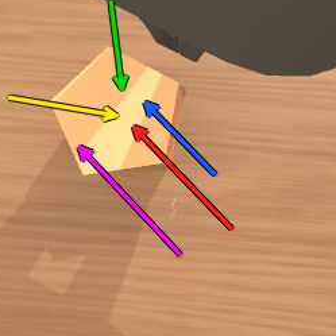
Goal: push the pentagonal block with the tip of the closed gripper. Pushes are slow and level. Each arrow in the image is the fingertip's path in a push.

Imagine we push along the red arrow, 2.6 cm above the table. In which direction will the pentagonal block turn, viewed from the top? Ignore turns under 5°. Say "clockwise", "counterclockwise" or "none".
none
